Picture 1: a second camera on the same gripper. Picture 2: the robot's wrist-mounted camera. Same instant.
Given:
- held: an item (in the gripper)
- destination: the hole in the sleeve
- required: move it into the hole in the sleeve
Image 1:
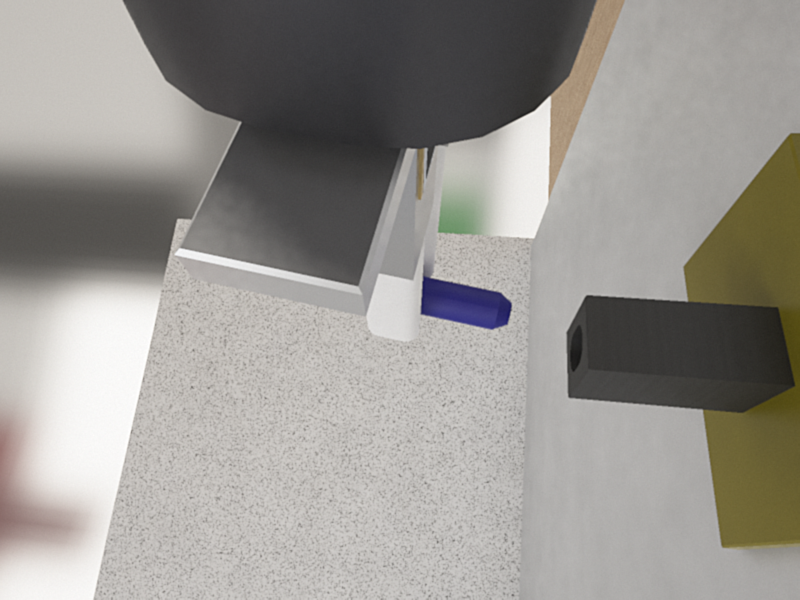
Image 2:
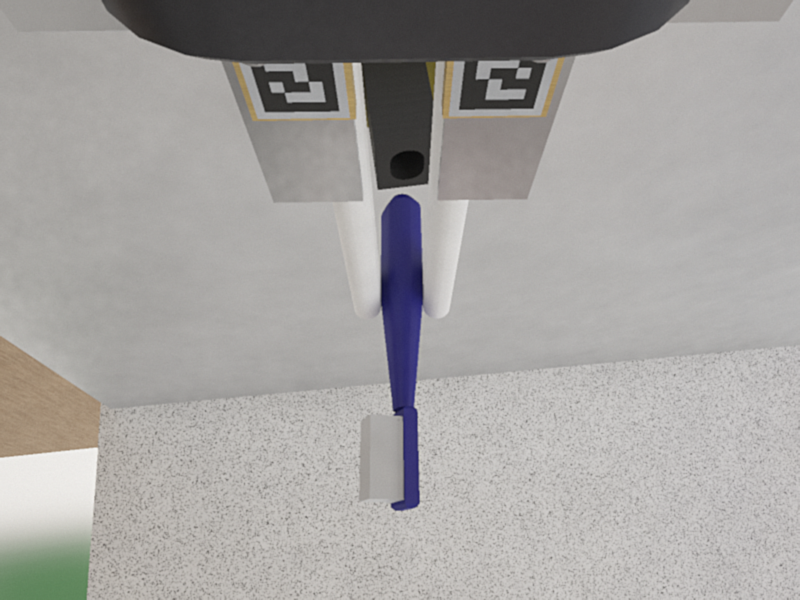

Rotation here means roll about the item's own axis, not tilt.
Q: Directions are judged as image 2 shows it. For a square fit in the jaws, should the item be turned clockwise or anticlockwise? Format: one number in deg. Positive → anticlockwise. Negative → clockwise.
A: 21.3
